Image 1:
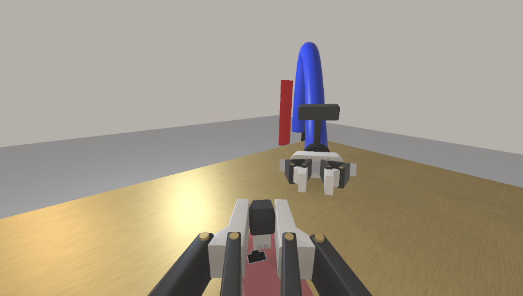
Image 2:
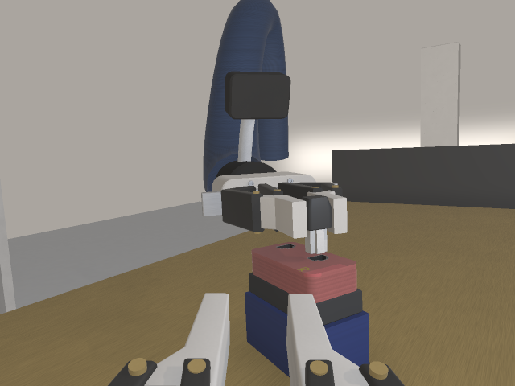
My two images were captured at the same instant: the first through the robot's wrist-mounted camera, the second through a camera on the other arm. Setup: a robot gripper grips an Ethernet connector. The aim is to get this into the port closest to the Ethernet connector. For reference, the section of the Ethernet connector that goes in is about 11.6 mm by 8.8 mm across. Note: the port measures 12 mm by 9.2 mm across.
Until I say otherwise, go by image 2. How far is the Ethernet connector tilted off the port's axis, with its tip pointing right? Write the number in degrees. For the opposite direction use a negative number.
0

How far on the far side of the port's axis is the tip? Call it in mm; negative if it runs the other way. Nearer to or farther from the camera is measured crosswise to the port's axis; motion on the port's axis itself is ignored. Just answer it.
-6

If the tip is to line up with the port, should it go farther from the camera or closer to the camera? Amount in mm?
6 mm farther

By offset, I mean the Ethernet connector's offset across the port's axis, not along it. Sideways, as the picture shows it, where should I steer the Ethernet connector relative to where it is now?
Further right
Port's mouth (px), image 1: (256, 257)
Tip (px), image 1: (261, 245)
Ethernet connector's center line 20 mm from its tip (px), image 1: (261, 221)
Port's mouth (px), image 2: (318, 257)
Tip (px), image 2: (316, 251)
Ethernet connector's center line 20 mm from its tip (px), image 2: (315, 219)
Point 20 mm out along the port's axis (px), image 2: (317, 226)
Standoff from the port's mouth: 5 mm
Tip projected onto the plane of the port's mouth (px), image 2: (316, 260)
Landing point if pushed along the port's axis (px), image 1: (261, 251)
